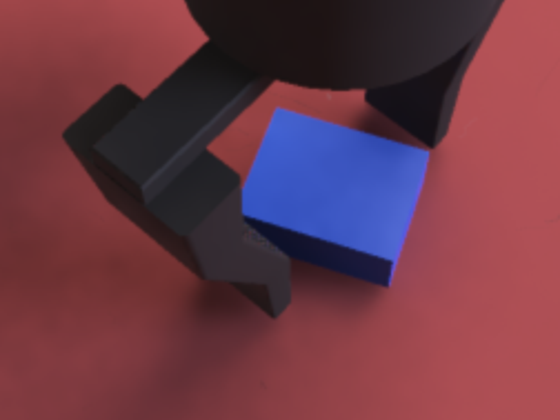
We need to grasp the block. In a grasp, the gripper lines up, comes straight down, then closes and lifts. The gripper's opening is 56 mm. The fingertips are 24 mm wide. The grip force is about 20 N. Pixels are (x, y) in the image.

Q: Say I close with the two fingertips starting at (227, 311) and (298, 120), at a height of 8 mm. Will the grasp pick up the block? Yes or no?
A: Yes
